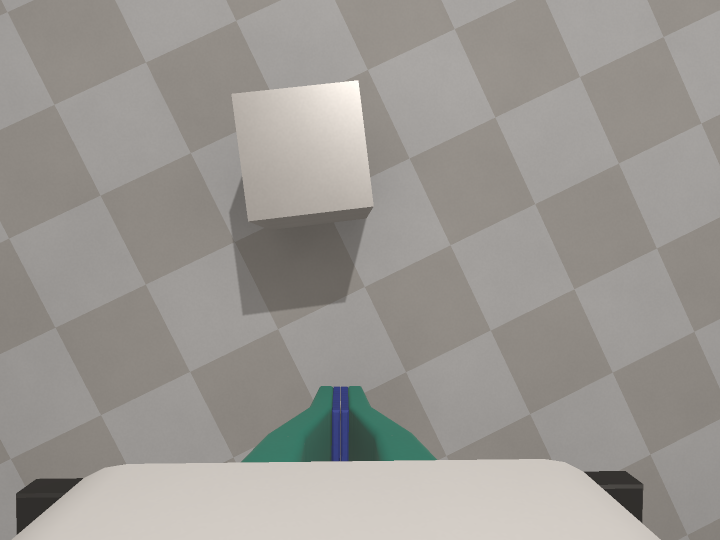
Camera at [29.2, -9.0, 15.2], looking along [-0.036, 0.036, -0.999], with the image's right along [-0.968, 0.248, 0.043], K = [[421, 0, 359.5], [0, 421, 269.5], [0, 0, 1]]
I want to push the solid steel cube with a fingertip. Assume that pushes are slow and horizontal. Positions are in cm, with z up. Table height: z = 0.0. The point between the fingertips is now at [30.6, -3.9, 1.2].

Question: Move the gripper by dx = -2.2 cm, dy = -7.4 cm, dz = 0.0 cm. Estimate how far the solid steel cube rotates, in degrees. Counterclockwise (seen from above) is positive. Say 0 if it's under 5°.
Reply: 18
